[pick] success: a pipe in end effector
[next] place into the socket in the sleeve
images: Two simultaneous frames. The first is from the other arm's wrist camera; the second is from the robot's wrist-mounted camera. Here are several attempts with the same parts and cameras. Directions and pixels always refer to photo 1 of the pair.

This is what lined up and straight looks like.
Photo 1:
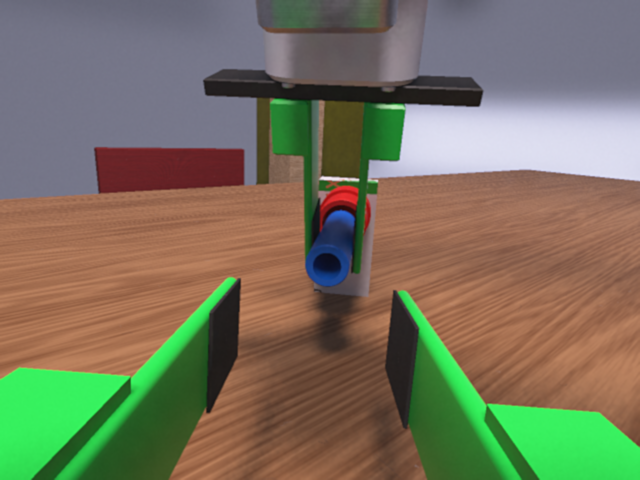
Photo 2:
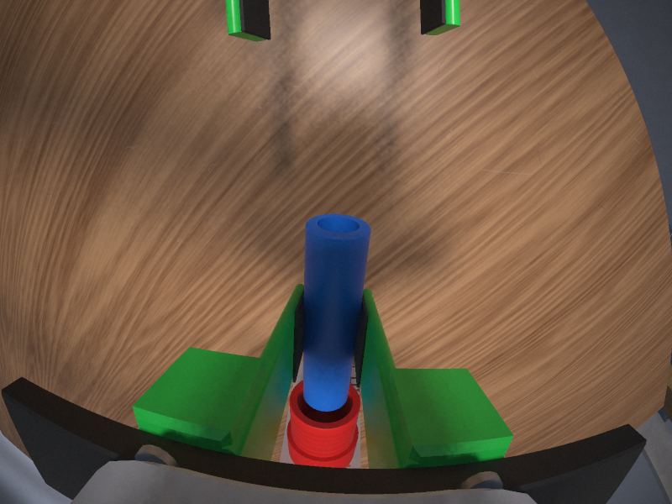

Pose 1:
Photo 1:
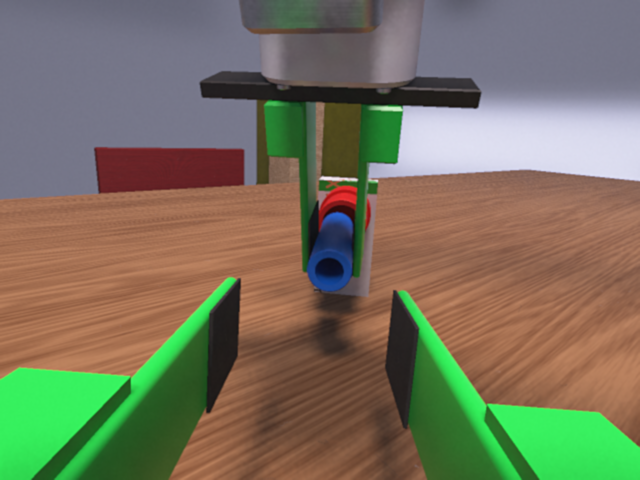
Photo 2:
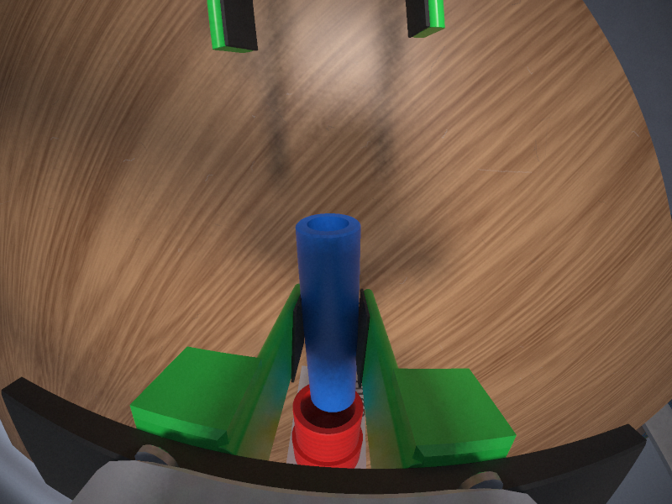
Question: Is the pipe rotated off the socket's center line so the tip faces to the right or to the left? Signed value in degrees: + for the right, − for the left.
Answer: -2.5
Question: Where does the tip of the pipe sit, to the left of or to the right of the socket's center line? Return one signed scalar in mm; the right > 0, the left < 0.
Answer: -2
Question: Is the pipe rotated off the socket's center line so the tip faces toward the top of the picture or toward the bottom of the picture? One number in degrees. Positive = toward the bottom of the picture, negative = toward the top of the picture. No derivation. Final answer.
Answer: -0.4
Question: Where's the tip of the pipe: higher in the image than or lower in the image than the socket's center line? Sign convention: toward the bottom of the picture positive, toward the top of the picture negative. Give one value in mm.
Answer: 1
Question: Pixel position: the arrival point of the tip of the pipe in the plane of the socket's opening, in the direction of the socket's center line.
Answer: (338,225)

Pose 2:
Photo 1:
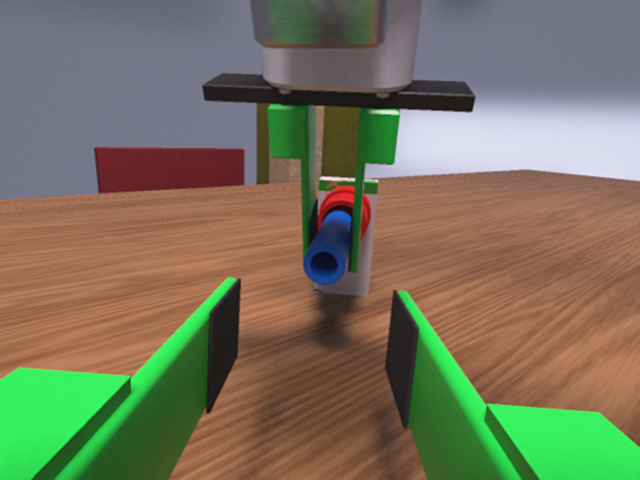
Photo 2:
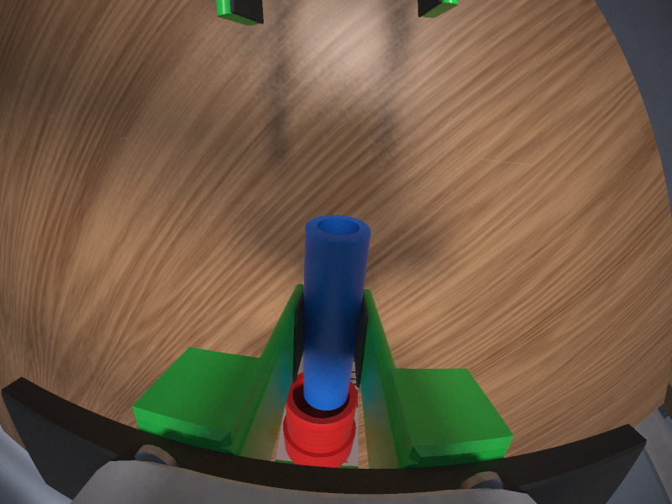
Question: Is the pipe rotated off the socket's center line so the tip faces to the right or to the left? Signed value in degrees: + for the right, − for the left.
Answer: 0.0
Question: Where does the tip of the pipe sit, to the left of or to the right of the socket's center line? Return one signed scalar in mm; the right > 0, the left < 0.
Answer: -2
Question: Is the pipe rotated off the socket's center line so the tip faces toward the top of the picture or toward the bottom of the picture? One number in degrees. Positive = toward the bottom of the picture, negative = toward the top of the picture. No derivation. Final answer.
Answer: 0.1
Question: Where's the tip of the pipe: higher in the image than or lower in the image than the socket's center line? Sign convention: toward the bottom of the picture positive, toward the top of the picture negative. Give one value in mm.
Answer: 1
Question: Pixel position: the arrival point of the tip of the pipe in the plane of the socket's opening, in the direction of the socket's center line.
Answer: (338,225)

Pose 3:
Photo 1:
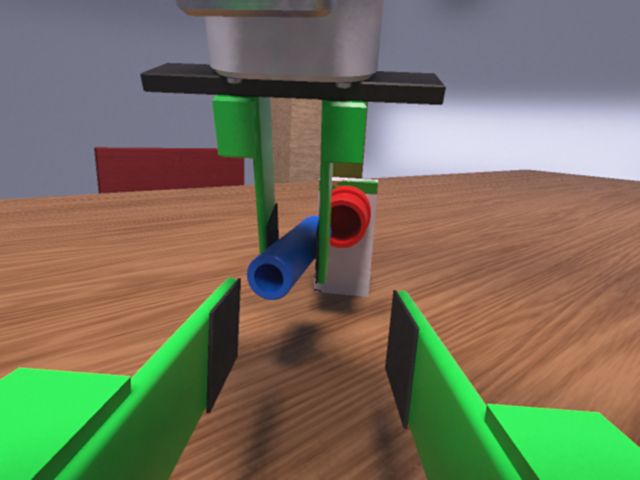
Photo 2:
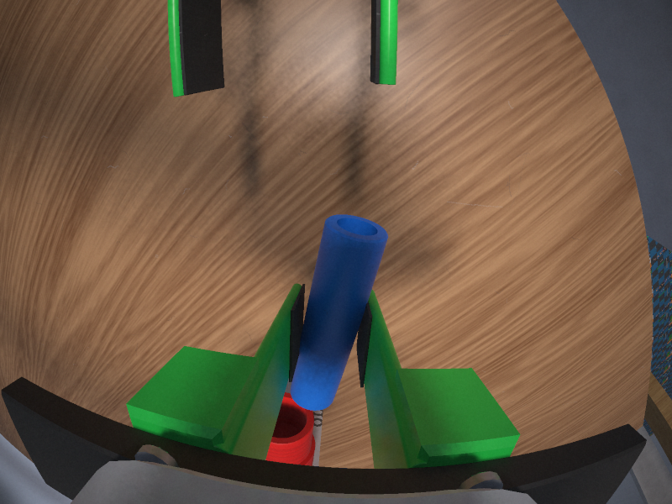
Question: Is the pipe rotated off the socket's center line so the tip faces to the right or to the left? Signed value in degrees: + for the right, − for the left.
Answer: 5.8
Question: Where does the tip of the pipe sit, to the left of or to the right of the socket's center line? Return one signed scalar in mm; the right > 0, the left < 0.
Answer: -12
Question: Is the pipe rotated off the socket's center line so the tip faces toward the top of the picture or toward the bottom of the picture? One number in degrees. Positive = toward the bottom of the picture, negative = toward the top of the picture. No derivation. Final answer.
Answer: -0.2
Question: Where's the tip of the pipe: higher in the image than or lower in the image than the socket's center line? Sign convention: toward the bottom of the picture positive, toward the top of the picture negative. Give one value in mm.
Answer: 0
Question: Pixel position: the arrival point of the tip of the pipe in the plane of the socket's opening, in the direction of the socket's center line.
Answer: (320,223)
